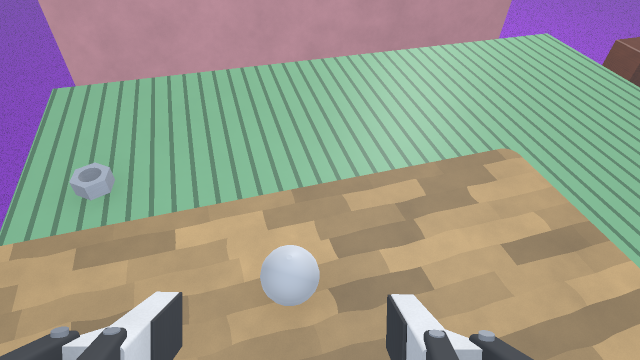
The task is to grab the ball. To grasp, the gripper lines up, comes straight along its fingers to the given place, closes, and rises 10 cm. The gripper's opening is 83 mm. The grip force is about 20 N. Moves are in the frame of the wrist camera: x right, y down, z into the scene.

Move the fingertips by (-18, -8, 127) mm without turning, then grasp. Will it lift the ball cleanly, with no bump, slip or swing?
No

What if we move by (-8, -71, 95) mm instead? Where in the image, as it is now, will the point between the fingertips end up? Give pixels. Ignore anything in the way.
(285, 157)

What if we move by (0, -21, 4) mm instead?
(285, 267)

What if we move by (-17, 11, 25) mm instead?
(253, 324)

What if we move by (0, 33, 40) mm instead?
(292, 357)

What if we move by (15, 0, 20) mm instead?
(322, 304)

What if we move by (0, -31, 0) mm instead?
(285, 244)
